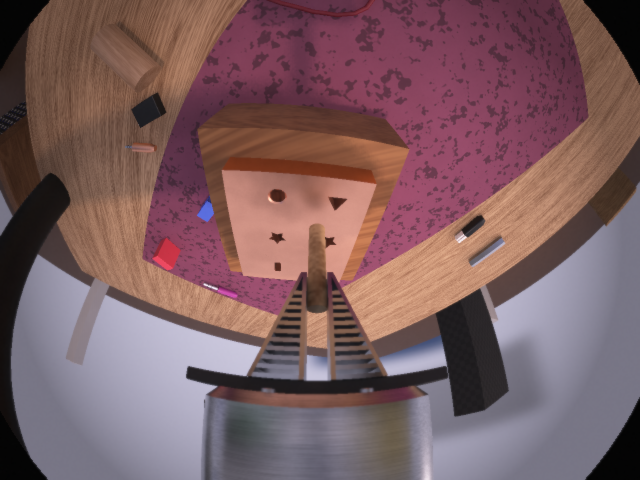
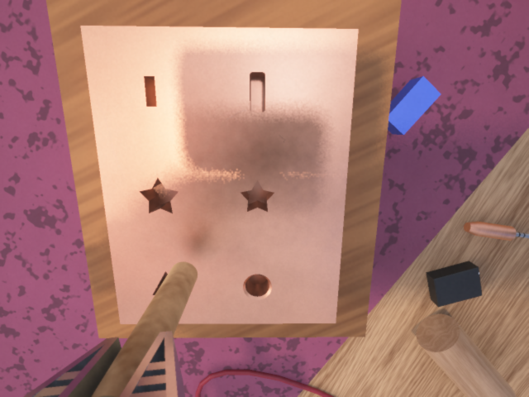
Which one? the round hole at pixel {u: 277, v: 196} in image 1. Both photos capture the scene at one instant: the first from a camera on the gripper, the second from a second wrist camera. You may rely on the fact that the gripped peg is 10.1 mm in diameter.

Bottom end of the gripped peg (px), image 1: [316, 229]
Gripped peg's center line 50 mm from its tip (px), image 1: [317, 300]
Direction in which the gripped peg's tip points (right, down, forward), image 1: [0.00, -0.75, 0.66]
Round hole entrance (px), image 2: [257, 287]
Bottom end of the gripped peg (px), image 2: [184, 274]
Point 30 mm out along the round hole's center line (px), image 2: [256, 336]
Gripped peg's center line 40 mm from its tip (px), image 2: [141, 356]
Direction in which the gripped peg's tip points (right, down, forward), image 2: [-0.01, -0.25, 0.97]
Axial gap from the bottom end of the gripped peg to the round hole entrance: 12.9 mm
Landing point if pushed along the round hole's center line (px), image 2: [191, 258]
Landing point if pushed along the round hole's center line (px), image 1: [316, 215]

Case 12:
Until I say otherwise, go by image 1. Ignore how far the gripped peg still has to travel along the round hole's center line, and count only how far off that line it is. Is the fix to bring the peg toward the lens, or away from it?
Toward the lens, 13.0 mm.

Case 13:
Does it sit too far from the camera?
Yes.
